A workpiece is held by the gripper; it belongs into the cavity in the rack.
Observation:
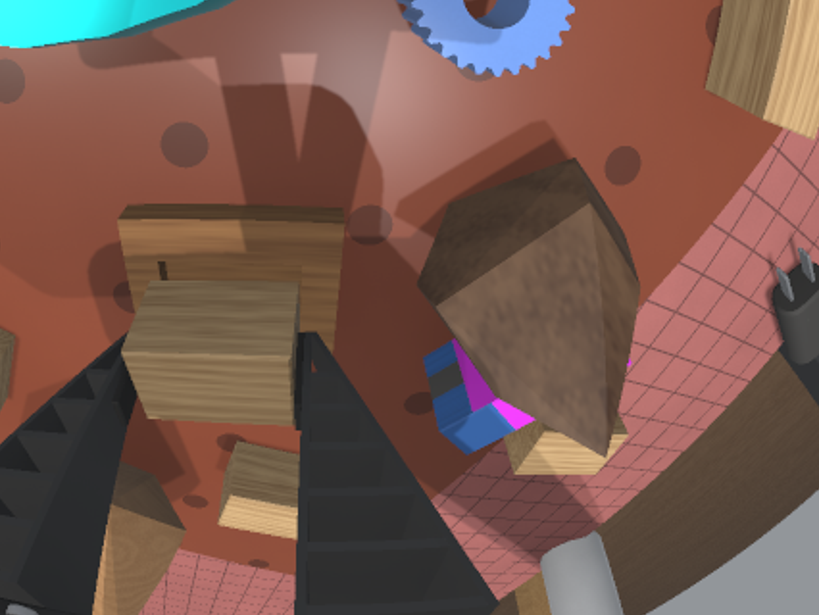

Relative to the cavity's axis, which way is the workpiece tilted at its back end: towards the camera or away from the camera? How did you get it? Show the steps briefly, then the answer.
If it were straight, the workpiece would be seen about 39° from end-on
It's seen about 44° from end-on
Its back end leans 44 - 39 = 5° away from the camera, so its leading end points towards the camera
Answer: away

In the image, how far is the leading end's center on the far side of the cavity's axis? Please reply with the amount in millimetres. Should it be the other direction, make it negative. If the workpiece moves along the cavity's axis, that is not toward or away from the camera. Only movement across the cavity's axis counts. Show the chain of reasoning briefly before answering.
Leading end at [228, 315], cavity at [231, 301]
Gap along the axis ≈ 7.7 mm
Pushed straight in, it lands at [232, 298]
Its miss has a component of 3.5 px towards the camera
Scale that way ≈ 2.86 px/mm
Offset = 3.5 / 2.86 = 1.2 mm
Answer: -1.2

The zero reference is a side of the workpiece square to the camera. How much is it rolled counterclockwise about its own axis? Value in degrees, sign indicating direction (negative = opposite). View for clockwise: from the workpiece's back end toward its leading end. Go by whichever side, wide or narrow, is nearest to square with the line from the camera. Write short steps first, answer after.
Across its leading end, its midline runs from [162, 314] to [297, 317]
Square to the camera, that would run from [161, 299] to [295, 331]
So it's rolled about 17° counterclockwise
Answer: 17

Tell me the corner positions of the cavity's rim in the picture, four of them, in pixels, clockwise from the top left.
[157, 261], [302, 265], [299, 339], [169, 334]

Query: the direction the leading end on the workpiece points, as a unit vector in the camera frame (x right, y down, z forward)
[0.03, -0.70, 0.71]

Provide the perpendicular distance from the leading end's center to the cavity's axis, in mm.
1.2 mm
